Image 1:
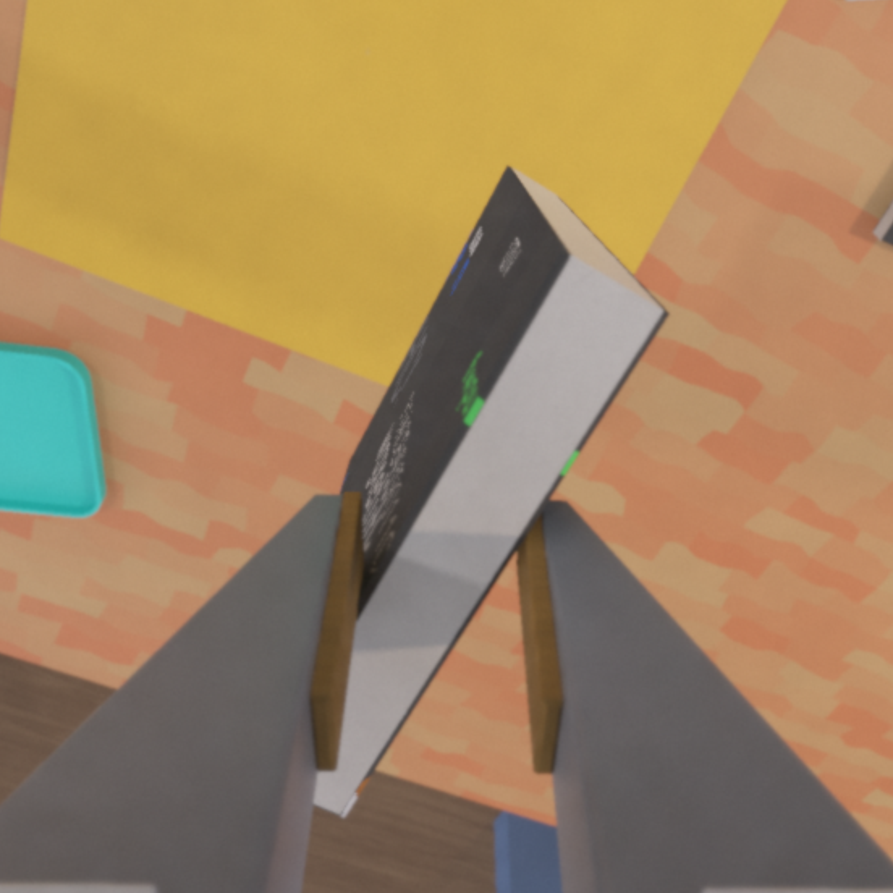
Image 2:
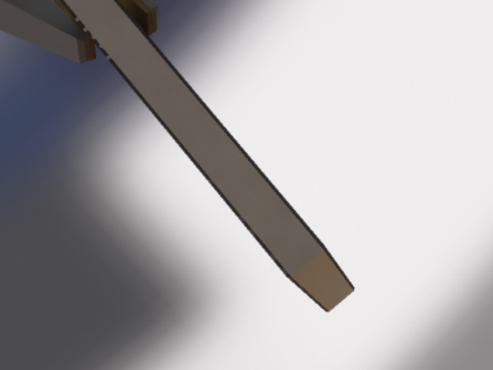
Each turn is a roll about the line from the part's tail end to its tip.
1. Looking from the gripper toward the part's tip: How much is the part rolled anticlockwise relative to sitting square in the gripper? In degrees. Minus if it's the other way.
-27

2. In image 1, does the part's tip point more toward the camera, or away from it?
away
